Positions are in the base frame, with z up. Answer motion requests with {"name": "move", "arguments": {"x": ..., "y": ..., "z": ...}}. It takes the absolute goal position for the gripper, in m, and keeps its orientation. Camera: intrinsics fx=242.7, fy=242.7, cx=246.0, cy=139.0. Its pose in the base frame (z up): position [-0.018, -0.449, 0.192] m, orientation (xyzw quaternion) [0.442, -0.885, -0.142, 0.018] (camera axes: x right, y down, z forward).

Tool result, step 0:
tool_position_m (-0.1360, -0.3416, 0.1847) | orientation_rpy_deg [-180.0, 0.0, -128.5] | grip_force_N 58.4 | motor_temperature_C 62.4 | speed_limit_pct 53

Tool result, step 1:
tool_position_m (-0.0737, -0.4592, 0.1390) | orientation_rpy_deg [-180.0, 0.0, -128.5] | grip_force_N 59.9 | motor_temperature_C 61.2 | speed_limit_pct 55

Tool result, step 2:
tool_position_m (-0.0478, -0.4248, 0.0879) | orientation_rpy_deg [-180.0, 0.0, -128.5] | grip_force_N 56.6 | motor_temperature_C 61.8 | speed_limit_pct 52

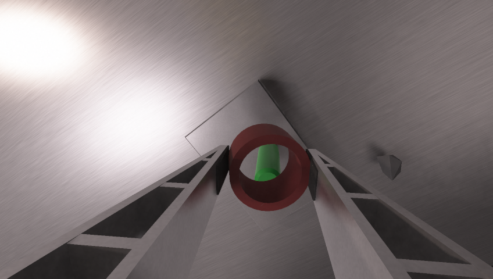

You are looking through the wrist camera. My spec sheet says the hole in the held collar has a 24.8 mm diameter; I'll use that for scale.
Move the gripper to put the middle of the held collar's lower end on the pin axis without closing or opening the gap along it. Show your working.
Now at (-0.0478, -0.4248, 0.0879)
Move by (-0.0164, 0.0091, 0.0000)
x: -0.0478 - 0.0164 = -0.0642
y: -0.4248 + 0.0091 = -0.4157
z: 0.0879 + 0.0000 = 0.0879
Answer: {"name": "move", "arguments": {"x": -0.0642, "y": -0.4157, "z": 0.0879}}
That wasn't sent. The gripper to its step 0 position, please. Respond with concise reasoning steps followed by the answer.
Now at (-0.0478, -0.4248, 0.0879)
Move by (-0.0882, 0.0832, 0.0968)
x: -0.0478 - 0.0882 = -0.1360
y: -0.4248 + 0.0832 = -0.3416
z: 0.0879 + 0.0968 = 0.1847
Answer: {"name": "move", "arguments": {"x": -0.1360, "y": -0.3416, "z": 0.1847}}
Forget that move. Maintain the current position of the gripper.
{"name": "move", "arguments": {"x": -0.0478, "y": -0.4248, "z": 0.0879}}
